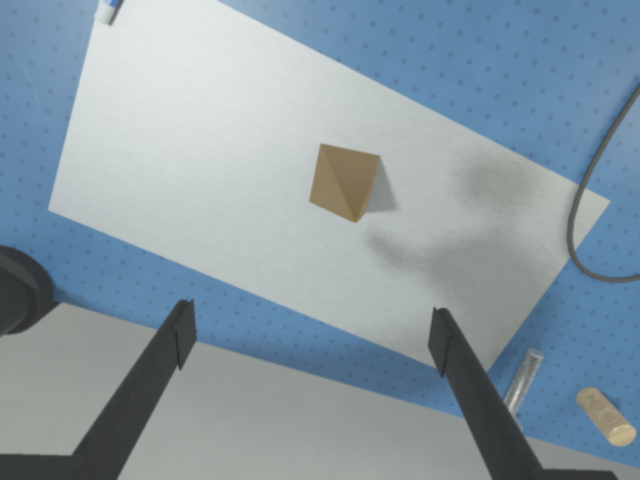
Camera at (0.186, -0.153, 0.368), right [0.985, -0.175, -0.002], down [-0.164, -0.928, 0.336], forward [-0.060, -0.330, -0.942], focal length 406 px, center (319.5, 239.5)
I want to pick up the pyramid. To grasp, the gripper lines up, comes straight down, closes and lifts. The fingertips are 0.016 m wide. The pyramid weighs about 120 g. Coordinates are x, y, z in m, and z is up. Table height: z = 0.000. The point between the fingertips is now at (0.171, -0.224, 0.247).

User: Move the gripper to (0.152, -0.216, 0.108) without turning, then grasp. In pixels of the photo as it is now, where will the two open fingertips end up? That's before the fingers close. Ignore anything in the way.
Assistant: (225, 203) and (346, 207)

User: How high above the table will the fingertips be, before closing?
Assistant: 0.108 m

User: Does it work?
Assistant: No

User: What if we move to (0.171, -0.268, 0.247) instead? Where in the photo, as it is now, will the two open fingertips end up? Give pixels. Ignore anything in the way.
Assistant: (227, 420) and (440, 426)

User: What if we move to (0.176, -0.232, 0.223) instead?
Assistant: (230, 301) and (429, 308)

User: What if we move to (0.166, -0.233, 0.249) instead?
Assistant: (187, 345) and (418, 352)

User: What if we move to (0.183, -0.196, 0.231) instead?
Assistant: (219, 220) and (446, 227)

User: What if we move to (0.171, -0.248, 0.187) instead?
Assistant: (243, 298) and (403, 303)

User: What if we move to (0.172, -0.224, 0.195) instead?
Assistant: (230, 260) and (404, 265)

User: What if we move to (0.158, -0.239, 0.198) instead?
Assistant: (207, 295) and (378, 301)

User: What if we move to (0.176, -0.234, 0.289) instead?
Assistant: (178, 437) and (497, 446)
